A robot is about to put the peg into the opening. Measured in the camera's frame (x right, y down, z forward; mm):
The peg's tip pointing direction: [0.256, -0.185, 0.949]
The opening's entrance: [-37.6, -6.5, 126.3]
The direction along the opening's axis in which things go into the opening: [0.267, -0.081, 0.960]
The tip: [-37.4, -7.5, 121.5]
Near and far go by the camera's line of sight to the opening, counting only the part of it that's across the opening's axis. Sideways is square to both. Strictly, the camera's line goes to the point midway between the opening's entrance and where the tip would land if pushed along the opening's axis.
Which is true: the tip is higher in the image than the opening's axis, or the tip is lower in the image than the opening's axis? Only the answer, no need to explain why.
Higher
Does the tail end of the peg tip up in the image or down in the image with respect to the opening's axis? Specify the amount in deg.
Down, 6.1°
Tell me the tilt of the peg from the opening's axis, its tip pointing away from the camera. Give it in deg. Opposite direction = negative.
0.3
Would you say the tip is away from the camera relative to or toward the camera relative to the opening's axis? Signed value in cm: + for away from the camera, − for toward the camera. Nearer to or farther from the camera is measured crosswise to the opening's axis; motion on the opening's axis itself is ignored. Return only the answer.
-0.16
